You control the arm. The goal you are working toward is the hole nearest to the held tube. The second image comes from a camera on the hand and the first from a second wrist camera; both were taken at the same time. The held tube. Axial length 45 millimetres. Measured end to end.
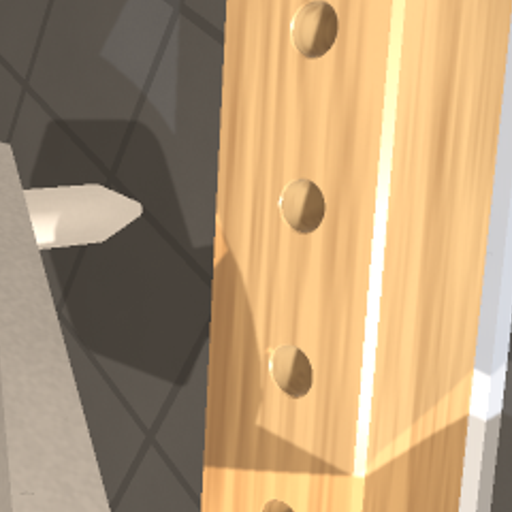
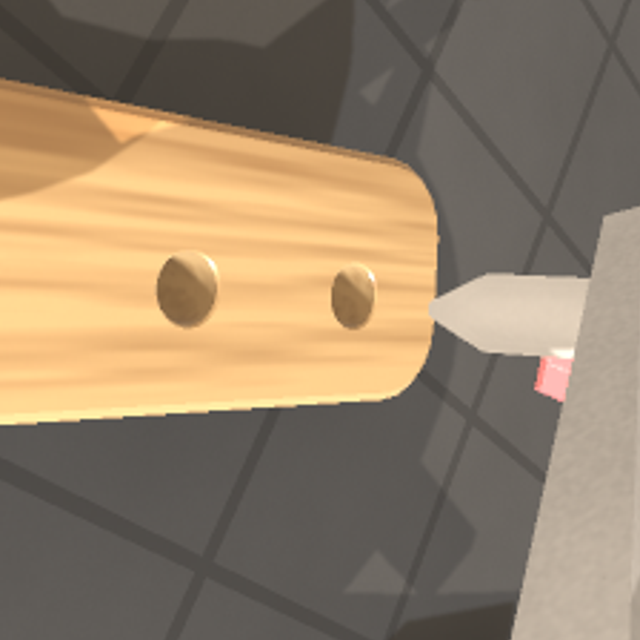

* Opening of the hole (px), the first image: (301, 206)
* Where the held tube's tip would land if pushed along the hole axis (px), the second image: (203, 293)
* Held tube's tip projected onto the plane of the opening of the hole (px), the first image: (304, 193)
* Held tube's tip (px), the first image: (137, 209)
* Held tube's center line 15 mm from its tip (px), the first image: (53, 217)
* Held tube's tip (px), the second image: (434, 309)
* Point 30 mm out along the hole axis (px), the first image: (164, 220)
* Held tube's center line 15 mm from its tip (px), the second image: (548, 316)
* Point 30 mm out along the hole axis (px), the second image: (379, 301)
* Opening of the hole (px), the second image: (189, 288)
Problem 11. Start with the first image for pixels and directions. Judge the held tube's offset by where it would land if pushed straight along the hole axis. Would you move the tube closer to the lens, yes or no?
No
